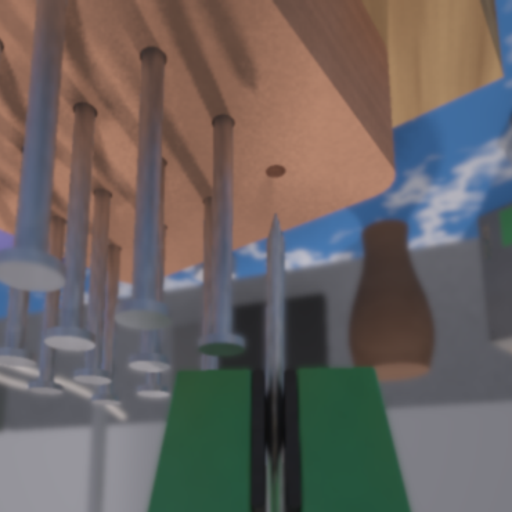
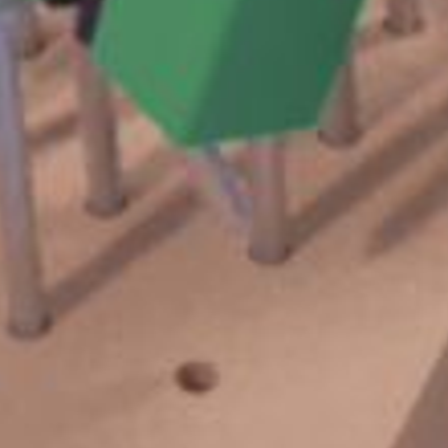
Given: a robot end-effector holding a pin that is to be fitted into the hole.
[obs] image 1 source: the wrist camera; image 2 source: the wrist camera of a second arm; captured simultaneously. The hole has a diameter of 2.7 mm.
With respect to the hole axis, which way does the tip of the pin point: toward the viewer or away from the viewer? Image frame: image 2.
away
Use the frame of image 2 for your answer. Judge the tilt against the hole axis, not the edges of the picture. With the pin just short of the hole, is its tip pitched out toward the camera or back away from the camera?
Back away from the camera
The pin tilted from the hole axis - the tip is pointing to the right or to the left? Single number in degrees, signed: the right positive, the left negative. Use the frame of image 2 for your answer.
16
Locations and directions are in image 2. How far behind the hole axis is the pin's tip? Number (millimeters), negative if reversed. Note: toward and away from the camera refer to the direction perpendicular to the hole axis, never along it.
2
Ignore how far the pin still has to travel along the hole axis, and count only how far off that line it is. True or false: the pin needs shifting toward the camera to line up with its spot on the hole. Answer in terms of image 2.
True
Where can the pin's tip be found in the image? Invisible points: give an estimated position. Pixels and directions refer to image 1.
(275, 213)
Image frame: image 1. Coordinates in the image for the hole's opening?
(275, 171)
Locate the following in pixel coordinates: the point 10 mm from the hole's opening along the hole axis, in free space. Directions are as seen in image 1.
(276, 240)
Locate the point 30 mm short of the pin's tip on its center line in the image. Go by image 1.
(274, 452)
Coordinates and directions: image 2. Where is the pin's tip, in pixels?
(247, 241)
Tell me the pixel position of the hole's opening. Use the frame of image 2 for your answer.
(197, 377)
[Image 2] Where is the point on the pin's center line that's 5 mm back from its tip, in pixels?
(221, 193)
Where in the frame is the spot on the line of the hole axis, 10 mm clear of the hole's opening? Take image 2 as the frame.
(187, 258)
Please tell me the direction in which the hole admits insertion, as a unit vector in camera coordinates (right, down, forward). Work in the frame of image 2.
[0.12, 0.81, 0.57]
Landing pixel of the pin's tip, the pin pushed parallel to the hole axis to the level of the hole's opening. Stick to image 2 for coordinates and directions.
(255, 346)
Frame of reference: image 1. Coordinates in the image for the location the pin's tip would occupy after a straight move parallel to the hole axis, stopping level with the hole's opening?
(274, 150)
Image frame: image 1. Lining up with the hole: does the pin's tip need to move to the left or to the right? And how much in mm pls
0 mm
